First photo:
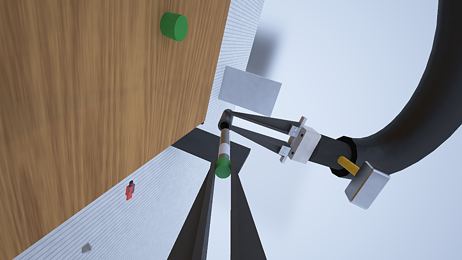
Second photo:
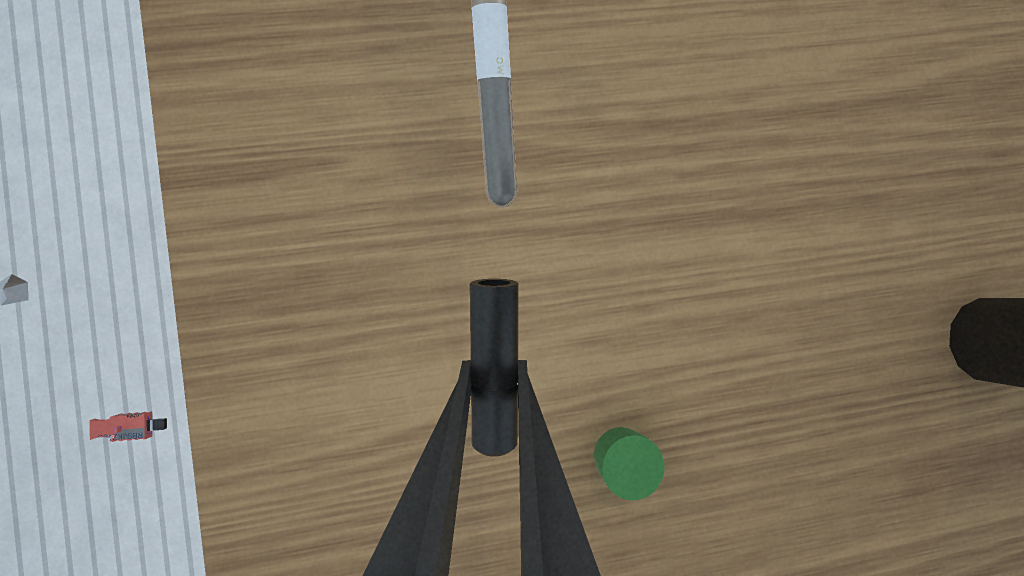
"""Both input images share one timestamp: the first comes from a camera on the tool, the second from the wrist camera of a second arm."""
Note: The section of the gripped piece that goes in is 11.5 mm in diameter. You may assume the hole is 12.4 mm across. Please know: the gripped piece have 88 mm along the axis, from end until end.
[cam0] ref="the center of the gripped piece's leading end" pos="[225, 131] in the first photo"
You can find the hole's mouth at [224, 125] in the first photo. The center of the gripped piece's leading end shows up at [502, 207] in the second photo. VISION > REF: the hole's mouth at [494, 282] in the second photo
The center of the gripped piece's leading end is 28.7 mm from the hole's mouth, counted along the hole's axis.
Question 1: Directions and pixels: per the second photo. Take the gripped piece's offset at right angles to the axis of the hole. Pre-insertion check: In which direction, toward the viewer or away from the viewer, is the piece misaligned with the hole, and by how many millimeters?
Toward the viewer, 3 mm
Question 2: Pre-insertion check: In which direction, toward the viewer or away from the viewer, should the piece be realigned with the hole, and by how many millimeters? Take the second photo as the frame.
Away from the viewer, 3 mm
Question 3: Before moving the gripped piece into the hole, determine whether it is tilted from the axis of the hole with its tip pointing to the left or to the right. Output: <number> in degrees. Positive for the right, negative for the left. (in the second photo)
4
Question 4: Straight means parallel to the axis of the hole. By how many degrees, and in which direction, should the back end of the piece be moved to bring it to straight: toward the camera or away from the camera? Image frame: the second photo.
5°, away from the camera
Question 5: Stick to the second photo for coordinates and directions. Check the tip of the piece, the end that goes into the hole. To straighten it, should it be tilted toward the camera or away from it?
Toward the camera
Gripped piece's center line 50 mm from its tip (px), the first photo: [224, 150]
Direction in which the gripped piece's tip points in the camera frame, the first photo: [-0.01, -0.39, 0.92]
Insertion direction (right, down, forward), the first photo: [0.05, -0.30, 0.95]
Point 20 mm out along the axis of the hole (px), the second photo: [494, 230]
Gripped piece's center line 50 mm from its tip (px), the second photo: [492, 58]
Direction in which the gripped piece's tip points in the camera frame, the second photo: [0.06, 0.96, 0.28]
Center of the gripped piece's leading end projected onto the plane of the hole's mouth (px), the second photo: [502, 284]
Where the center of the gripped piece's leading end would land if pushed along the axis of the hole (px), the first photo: [227, 124]
